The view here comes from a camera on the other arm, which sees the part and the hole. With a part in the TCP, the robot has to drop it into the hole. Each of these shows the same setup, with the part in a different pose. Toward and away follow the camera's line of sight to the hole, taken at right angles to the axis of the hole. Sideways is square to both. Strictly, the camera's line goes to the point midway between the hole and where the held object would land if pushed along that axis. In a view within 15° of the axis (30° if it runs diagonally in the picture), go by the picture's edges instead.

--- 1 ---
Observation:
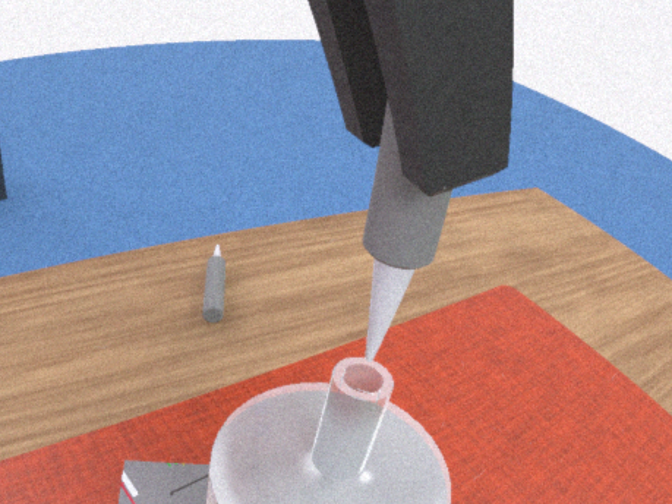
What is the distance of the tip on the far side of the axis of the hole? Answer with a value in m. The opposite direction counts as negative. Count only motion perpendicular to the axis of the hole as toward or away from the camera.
0.000
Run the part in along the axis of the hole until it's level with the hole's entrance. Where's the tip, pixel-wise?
(363, 378)

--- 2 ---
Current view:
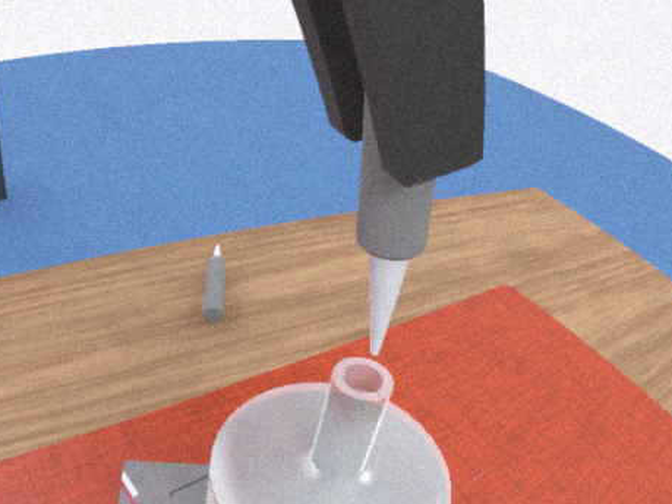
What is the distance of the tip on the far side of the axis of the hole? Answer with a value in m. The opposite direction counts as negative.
0.004
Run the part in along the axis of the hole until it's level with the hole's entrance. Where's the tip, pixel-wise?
(370, 367)

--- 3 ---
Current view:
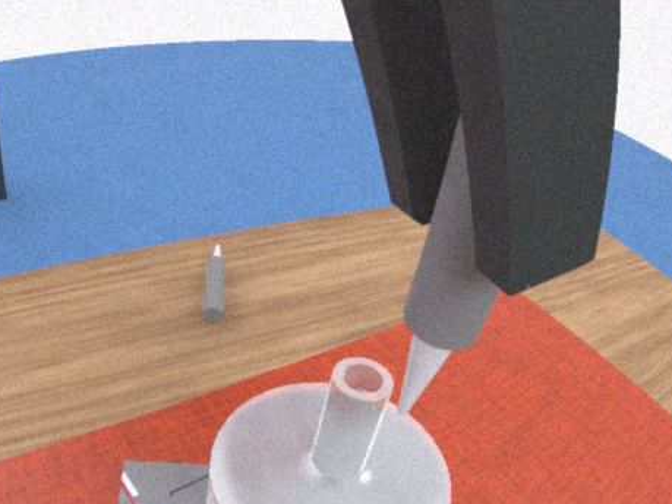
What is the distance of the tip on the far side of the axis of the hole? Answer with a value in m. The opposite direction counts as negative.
-0.008
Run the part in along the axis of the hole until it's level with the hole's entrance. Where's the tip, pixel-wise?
(399, 418)

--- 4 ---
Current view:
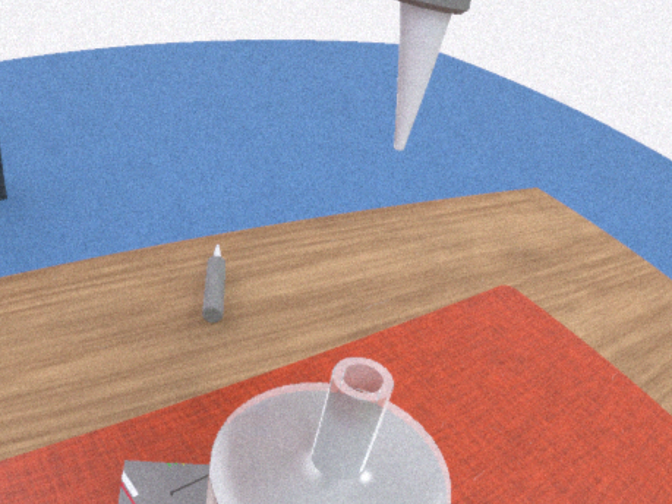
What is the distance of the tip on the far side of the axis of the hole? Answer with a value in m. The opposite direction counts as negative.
0.003
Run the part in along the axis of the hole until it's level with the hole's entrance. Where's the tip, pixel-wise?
(349, 363)
